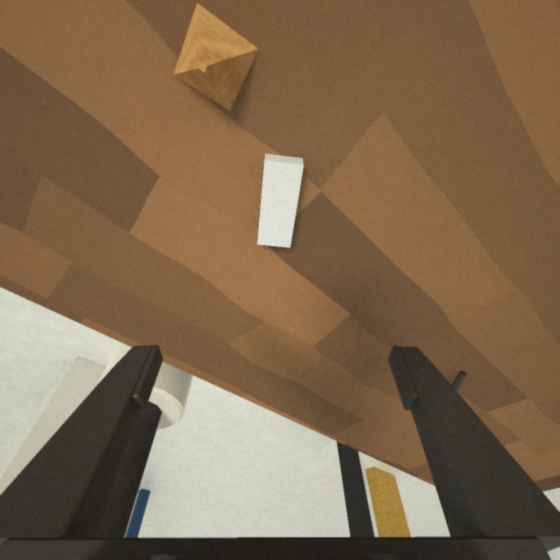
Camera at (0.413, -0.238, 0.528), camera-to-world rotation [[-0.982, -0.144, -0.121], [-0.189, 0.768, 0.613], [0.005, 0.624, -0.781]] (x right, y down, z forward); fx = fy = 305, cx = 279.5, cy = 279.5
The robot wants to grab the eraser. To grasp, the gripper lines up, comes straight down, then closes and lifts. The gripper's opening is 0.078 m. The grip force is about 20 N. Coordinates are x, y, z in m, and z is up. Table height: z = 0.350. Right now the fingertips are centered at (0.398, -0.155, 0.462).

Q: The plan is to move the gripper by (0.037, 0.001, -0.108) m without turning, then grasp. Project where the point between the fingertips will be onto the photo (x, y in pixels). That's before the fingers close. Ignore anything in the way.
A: (216, 201)

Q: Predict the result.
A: A finger hits the eraser on the way in.

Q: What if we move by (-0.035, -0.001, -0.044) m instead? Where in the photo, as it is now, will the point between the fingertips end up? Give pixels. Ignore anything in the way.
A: (351, 282)

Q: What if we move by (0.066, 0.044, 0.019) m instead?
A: (72, 451)

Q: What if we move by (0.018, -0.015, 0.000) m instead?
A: (227, 313)

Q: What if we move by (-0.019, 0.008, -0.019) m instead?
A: (319, 331)
